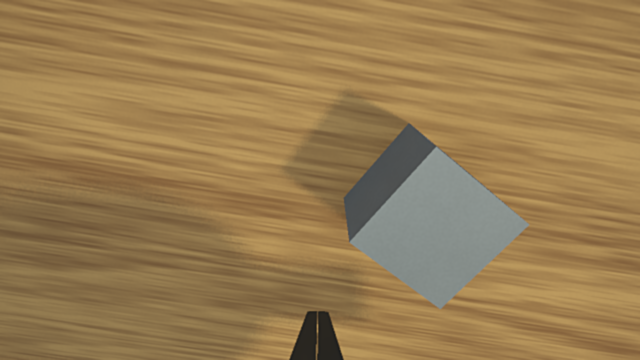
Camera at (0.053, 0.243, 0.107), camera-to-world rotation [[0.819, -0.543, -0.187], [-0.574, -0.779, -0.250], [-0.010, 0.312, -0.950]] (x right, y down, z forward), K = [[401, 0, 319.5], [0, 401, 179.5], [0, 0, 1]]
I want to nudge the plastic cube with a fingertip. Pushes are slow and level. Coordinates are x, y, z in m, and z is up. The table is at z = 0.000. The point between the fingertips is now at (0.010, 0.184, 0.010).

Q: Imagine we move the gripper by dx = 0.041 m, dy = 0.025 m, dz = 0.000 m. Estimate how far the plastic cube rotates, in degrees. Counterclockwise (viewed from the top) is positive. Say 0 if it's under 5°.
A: -38

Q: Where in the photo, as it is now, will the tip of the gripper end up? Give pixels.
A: (392, 170)

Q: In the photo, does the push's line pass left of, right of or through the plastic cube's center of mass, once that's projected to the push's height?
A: Left of it
